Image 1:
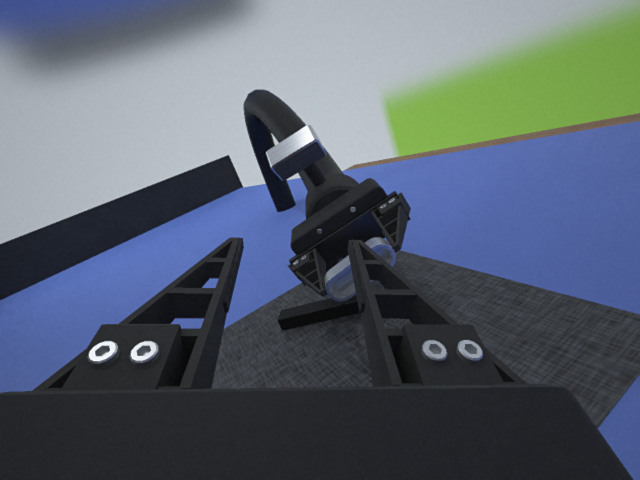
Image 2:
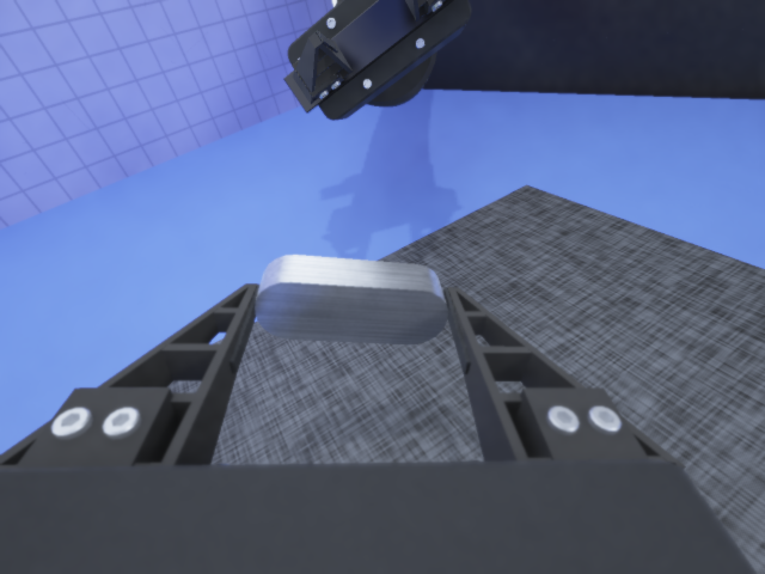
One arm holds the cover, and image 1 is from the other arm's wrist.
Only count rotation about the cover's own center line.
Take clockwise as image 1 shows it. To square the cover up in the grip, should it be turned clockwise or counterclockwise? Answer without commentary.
Clockwise

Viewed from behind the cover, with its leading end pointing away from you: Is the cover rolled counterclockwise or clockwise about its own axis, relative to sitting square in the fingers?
Clockwise

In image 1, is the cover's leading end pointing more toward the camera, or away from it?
Toward
